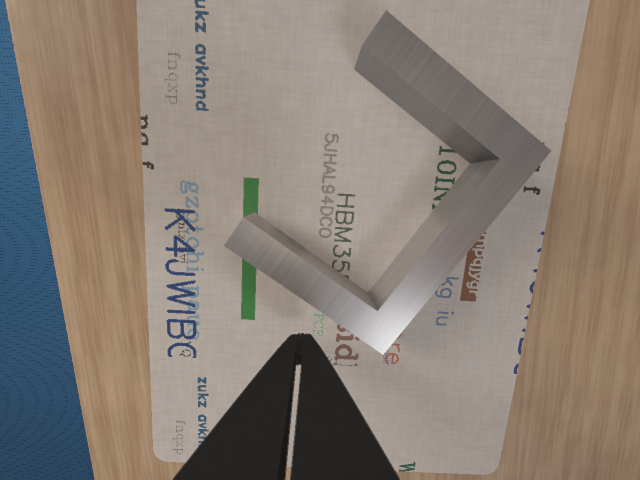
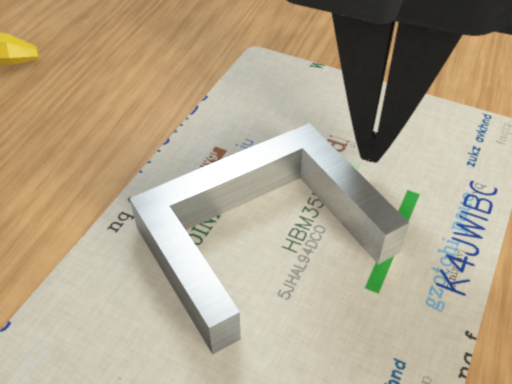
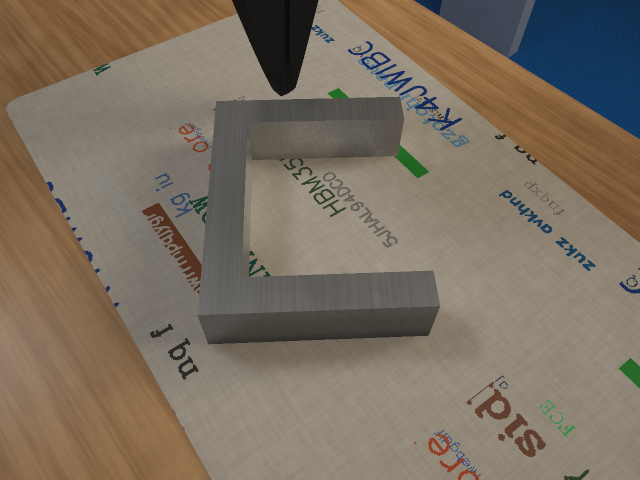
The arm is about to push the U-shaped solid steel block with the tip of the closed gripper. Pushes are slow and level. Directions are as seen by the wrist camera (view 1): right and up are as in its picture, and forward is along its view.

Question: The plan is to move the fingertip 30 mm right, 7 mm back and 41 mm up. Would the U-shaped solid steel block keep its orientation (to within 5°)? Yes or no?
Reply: Yes
